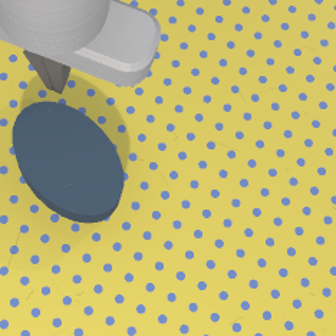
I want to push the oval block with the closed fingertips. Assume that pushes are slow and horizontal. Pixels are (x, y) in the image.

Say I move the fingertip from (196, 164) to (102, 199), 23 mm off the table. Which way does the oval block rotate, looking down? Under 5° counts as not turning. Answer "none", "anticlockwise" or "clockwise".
clockwise
